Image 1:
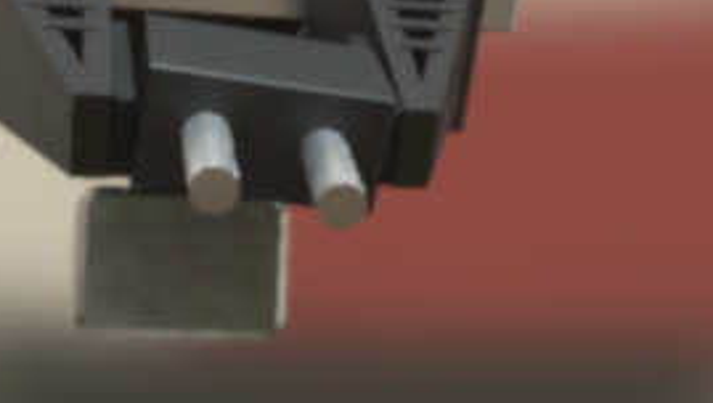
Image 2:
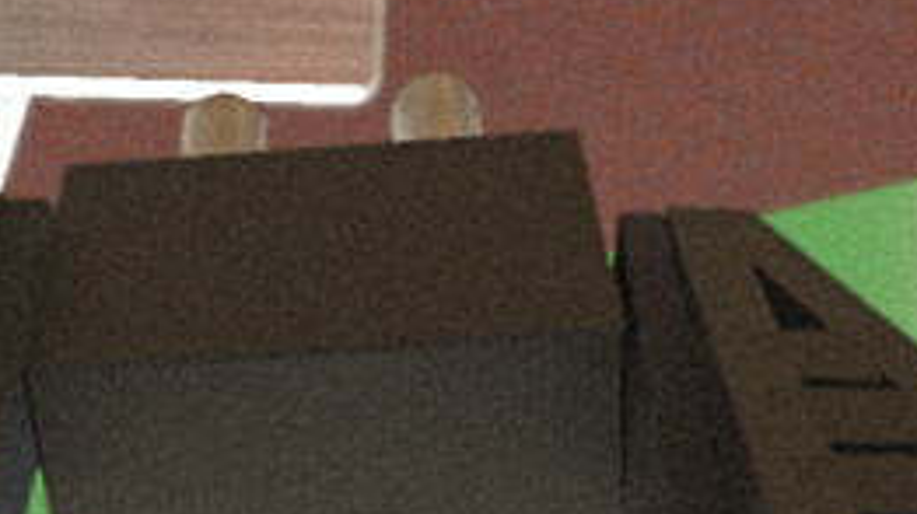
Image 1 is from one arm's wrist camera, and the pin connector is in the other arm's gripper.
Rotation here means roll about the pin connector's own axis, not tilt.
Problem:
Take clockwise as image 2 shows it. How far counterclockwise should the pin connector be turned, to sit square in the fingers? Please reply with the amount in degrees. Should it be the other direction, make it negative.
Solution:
-5.1

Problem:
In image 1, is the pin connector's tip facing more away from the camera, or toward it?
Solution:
Toward
